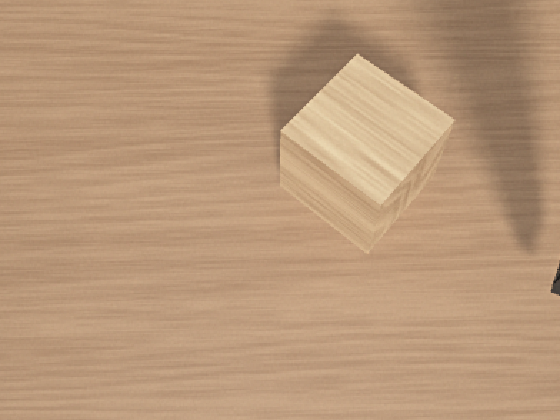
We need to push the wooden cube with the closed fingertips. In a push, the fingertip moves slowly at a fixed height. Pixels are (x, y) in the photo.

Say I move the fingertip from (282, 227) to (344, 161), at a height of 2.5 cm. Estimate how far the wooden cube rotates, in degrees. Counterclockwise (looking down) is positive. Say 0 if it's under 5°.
0
